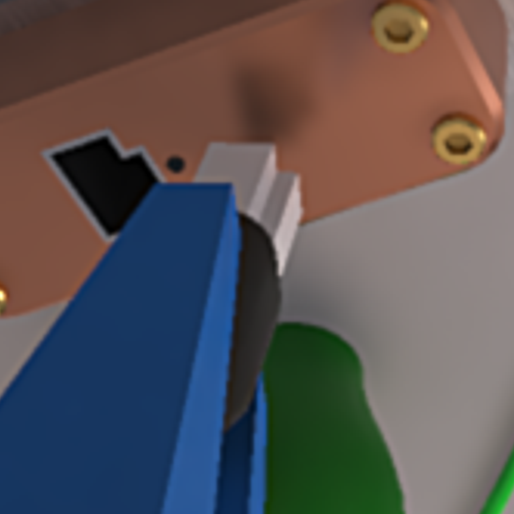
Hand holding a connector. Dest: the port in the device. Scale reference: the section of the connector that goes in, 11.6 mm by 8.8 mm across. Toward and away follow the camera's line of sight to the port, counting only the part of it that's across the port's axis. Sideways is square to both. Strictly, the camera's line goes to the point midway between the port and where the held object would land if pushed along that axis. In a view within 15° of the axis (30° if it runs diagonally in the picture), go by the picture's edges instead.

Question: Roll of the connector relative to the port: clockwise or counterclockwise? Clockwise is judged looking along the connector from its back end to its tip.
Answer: Clockwise
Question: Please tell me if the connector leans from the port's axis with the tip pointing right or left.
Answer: Right
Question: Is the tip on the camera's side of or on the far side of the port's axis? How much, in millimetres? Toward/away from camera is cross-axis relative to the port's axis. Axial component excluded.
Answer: Camera's side, 11.1 mm
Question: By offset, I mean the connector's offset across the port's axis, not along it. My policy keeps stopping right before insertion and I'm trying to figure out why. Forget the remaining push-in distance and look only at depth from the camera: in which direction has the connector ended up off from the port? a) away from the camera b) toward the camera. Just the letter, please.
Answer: b
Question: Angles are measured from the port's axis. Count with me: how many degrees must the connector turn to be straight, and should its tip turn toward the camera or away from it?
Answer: 4 degrees, toward the camera.
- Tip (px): (248, 190)
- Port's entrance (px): (107, 186)
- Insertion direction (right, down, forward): [0.00, -0.62, 0.78]
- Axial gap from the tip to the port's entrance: 7.9 mm
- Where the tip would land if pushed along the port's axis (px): (258, 147)
